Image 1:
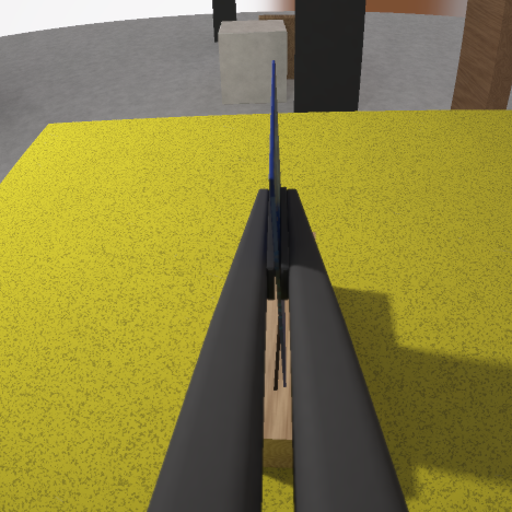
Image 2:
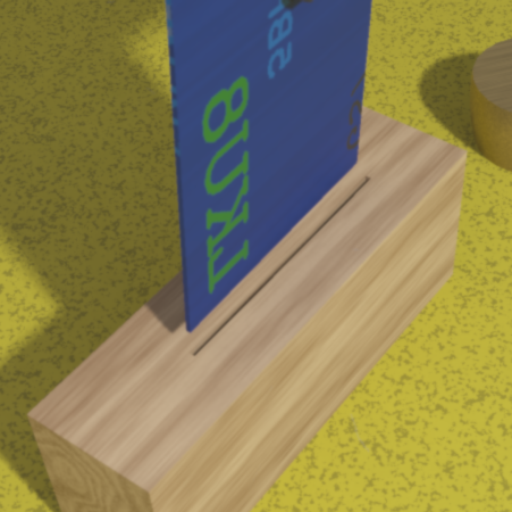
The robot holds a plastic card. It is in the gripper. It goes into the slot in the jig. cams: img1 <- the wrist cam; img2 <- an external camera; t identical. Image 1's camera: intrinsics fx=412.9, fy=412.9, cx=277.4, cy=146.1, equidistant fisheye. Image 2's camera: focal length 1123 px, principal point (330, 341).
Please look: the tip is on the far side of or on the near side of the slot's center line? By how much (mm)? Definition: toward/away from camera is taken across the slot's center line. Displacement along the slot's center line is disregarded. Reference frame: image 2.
1 mm to the far side

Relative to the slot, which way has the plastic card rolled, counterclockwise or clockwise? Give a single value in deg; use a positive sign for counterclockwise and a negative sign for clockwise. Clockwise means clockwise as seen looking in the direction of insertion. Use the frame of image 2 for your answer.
3

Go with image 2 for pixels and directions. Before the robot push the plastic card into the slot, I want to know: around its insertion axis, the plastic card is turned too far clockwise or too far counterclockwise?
Too far counterclockwise

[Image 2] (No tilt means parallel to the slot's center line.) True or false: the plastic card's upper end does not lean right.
false

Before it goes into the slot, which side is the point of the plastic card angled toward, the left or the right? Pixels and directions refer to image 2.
It's angled toward the left.

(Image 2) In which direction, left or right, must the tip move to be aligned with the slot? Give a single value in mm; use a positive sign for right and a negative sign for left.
1

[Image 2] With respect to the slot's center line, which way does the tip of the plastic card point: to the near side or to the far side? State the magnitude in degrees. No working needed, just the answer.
1° to the near side
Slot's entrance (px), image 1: (279, 325)
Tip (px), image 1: (284, 319)
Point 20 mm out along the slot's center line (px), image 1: (279, 291)
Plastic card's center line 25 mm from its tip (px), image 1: (281, 277)
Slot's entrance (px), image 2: (286, 259)
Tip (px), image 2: (278, 241)
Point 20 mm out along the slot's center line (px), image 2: (282, 177)
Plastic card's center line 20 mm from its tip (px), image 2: (280, 154)
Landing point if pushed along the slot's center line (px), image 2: (278, 255)
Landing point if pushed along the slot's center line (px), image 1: (284, 325)
